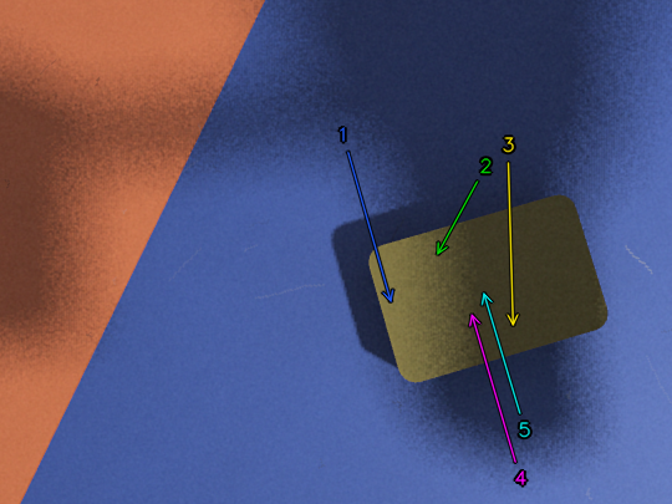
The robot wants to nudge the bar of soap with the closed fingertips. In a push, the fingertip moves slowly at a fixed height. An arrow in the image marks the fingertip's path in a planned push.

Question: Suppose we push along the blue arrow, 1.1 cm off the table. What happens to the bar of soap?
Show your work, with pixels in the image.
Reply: The push goes from [348, 151] to [390, 300].
In the image, it goes mostly down.
The center of mass is at [484, 287].
The push's line passes left of the center of mass.
Pushing down, left of the center of mass, turns it counterclockwise.
Answer: It slides, and turns counterclockwise by about 30° (seen from above).
